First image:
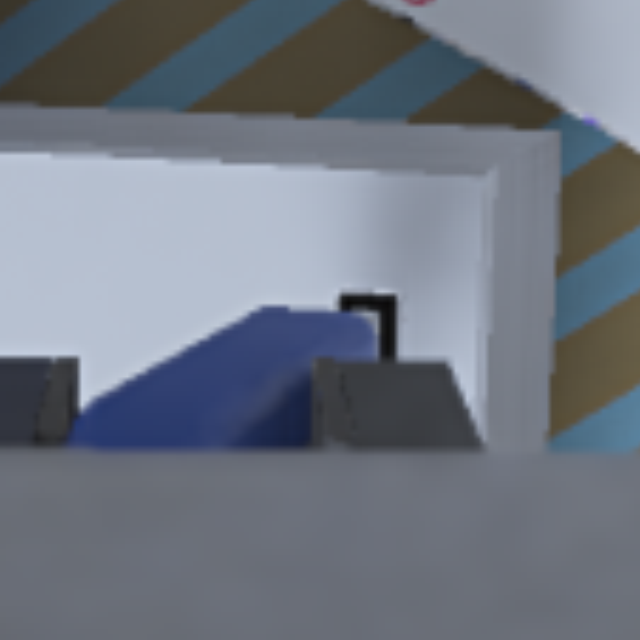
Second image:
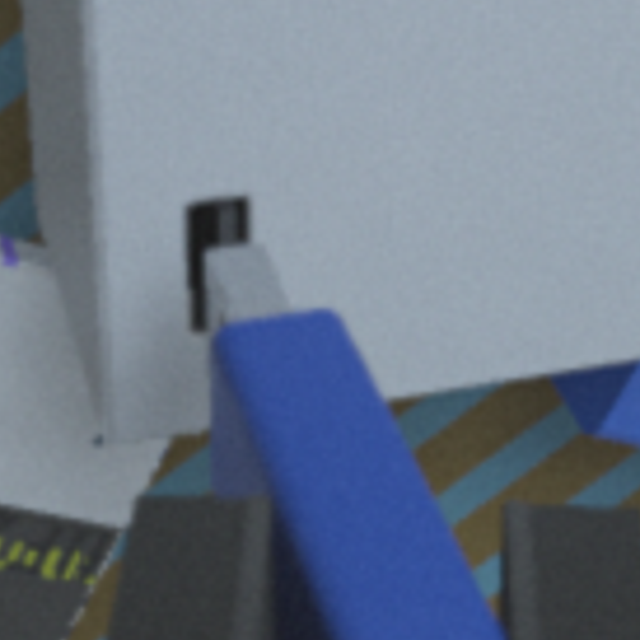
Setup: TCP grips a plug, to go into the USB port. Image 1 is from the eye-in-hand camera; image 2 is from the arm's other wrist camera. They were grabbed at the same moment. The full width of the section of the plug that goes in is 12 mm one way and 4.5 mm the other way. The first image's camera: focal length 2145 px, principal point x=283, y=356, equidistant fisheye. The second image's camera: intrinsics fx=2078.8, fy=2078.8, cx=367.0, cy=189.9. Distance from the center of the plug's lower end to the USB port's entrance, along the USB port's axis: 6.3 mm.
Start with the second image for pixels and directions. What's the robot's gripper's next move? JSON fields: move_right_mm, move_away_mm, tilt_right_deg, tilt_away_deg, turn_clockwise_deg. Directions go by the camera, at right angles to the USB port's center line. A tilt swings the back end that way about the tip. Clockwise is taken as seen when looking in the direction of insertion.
{"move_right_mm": 0.2, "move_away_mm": 0.2, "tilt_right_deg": 0, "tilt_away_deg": 0, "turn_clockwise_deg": 0}
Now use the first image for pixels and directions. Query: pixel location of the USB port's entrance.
x=366, y=369
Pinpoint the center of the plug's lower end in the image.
x=350, y=386
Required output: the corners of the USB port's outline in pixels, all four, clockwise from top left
x=338, y=290, x=400, y=294, x=395, y=448, x=333, y=443
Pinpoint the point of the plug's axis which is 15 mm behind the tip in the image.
x=297, y=427
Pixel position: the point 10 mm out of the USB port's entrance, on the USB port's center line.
x=336, y=394
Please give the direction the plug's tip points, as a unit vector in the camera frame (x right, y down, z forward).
[0.28, -0.18, 0.94]
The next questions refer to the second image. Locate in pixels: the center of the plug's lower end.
x=235, y=309
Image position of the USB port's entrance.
x=218, y=266
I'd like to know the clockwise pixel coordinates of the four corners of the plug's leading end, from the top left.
x=205, y=248, x=263, y=240, x=263, y=368, x=207, y=377
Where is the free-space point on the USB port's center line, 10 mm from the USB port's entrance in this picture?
x=249, y=337
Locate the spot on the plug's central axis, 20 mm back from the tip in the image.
x=305, y=471
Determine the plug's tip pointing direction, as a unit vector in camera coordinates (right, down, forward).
[-0.29, -0.51, 0.81]
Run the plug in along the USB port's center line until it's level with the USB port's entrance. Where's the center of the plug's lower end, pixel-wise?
x=216, y=265
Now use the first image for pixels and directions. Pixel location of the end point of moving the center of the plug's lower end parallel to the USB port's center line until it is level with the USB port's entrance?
x=369, y=371
